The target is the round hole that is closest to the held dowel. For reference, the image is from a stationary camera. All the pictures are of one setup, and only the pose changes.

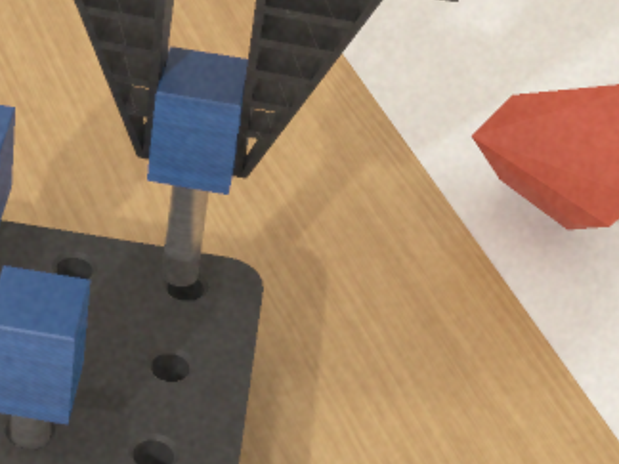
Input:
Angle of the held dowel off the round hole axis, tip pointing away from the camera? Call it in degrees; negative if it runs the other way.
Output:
0.0
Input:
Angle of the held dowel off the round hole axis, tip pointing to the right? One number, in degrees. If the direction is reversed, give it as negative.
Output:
0.0
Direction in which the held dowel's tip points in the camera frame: [-0.05, 0.80, 0.60]

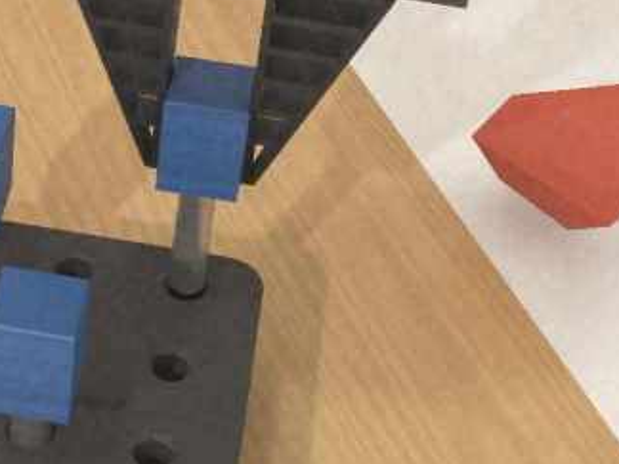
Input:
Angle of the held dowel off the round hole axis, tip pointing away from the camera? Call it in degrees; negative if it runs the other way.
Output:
0.0
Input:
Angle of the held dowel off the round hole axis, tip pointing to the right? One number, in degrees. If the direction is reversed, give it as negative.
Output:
0.0
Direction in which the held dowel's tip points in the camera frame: [-0.05, 0.80, 0.60]

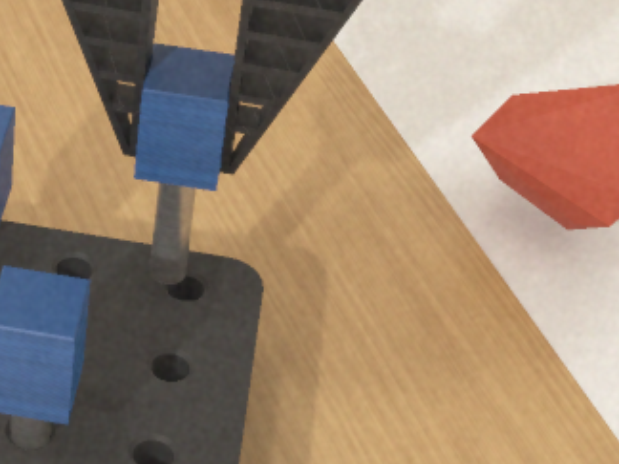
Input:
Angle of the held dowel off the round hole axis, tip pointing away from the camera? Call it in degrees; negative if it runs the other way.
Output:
-0.2
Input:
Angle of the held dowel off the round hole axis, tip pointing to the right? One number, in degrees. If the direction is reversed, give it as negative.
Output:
0.3
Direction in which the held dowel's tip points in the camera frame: [-0.05, 0.80, 0.60]
